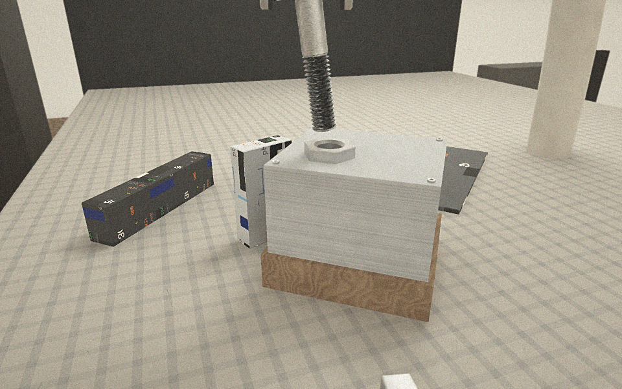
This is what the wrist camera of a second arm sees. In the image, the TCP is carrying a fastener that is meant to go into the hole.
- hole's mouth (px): (329, 144)
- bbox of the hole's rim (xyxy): [316, 140, 342, 148]
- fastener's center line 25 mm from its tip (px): (319, 89)
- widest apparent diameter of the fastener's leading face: 23 px
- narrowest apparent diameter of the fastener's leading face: 6 px
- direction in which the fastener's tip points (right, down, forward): [0.13, 0.90, 0.42]
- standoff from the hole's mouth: 8.9 mm
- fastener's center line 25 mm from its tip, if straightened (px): (325, 88)
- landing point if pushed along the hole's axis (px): (324, 141)
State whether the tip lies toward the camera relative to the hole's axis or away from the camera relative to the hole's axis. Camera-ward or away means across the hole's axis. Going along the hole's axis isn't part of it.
away
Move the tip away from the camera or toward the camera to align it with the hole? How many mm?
toward, 5.4 mm
